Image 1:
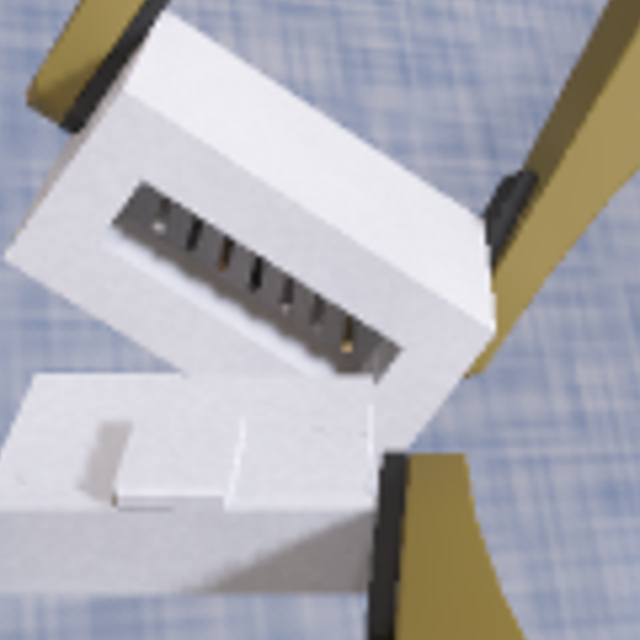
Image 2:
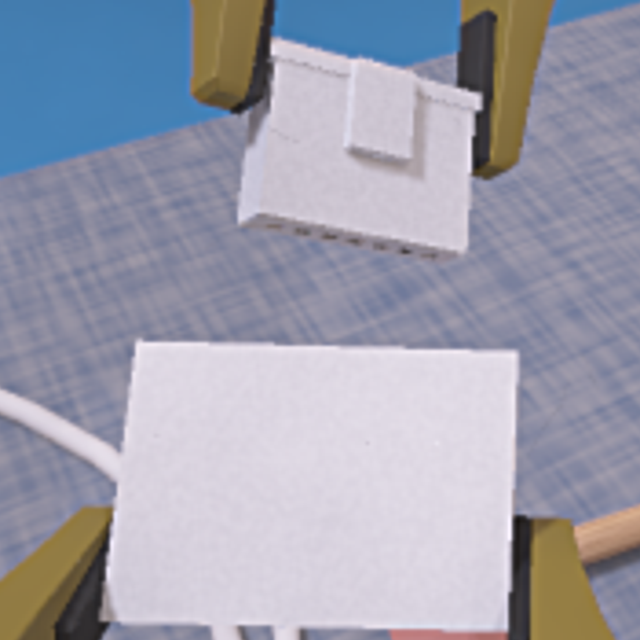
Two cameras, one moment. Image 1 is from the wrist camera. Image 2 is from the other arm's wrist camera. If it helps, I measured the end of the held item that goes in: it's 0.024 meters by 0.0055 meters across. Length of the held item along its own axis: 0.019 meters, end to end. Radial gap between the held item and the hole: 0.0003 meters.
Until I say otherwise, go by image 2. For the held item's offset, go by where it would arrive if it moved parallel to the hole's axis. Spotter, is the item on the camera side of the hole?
No

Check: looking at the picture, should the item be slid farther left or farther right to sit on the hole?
Farther left

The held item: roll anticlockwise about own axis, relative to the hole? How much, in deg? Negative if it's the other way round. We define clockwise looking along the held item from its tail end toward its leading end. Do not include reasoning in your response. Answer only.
34

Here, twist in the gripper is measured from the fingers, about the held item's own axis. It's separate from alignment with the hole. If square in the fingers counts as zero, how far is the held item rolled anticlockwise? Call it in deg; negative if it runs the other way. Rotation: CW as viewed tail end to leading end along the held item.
-1
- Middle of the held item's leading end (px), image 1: (206, 407)
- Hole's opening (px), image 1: (252, 295)
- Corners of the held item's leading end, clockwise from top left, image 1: (36, 371), (374, 374), (372, 443), (38, 441)
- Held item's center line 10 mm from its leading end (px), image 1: (188, 480)
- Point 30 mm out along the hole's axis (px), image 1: (214, 488)
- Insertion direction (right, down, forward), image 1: [-0.07, -0.20, 0.98]
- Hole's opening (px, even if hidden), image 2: (339, 359)
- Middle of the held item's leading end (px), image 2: (355, 241)
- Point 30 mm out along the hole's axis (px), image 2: (362, 73)
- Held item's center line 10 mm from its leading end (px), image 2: (362, 150)
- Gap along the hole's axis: 13 mm
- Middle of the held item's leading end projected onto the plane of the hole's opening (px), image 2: (345, 365)
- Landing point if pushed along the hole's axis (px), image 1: (223, 333)
